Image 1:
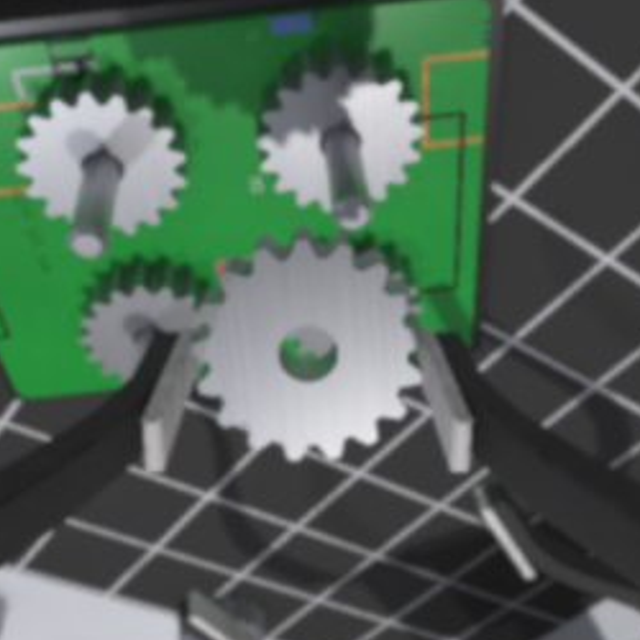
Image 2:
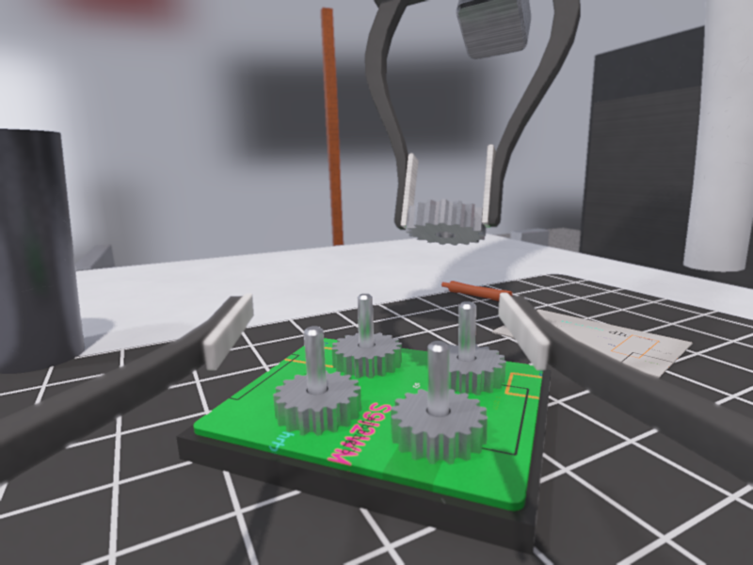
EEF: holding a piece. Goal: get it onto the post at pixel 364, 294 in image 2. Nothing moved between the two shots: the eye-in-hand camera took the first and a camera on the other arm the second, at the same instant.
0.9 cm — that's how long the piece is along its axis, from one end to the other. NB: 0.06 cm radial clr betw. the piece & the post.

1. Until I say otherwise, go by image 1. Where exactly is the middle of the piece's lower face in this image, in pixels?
[308, 333]

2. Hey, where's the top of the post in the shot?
[87, 246]

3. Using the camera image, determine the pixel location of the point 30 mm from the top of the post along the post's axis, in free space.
[60, 381]

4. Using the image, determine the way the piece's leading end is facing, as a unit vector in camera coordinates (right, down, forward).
[0.00, -0.29, 0.96]

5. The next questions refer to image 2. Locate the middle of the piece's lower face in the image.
[445, 235]

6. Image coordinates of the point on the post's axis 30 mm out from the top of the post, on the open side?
[362, 223]

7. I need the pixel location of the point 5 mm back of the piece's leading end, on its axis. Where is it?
[446, 222]

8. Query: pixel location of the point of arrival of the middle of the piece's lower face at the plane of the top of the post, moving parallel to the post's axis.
[444, 301]

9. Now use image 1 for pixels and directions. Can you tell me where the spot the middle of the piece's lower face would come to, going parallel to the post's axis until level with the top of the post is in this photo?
[297, 221]

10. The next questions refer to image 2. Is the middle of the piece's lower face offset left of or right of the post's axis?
Right

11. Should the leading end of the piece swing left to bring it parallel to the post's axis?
No

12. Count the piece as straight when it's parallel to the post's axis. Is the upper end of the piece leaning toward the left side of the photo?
No

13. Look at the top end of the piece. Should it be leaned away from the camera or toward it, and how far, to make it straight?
Toward the camera, 25 degrees

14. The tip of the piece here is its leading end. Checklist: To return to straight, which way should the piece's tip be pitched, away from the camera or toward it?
The tip should be pitched 25° away from the camera.

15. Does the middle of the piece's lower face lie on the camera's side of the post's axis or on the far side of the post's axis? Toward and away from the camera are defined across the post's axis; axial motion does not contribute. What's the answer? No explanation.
Camera's side

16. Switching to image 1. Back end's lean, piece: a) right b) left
b

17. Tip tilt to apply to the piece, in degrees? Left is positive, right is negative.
+7°
